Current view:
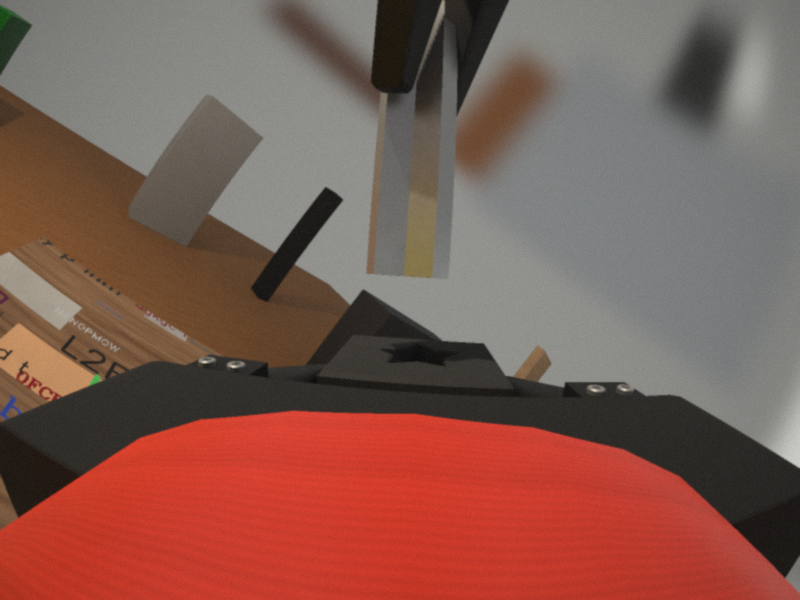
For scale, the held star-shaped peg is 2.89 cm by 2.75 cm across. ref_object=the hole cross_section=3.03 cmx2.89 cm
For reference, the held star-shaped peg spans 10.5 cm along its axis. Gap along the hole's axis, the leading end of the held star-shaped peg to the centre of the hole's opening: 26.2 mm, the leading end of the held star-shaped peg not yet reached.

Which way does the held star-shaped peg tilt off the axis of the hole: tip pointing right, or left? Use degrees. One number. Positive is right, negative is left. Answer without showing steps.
-1
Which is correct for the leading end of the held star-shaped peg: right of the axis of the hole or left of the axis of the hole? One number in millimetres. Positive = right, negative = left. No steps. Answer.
-6
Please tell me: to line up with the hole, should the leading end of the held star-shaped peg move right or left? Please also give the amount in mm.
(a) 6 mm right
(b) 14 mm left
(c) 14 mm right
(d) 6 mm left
a
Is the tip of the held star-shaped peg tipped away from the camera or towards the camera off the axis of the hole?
towards
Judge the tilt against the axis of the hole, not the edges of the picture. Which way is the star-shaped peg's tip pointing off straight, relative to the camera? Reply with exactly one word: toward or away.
toward
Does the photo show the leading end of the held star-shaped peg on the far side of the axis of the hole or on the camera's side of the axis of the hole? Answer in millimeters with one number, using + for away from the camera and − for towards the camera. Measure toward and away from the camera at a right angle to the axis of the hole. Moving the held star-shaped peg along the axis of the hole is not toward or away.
1
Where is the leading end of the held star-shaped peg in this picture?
(405, 276)
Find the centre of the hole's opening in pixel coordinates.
(418, 353)
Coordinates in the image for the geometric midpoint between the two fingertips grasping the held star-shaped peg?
(415, 106)
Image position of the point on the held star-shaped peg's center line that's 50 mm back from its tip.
(415, 135)
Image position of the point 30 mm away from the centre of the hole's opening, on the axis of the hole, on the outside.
(423, 266)
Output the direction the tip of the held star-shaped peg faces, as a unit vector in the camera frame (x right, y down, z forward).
[-0.07, 1.00, 0.06]
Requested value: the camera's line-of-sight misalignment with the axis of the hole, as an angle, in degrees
75°
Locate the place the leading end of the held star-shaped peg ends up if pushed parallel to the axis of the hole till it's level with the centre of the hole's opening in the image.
(401, 352)
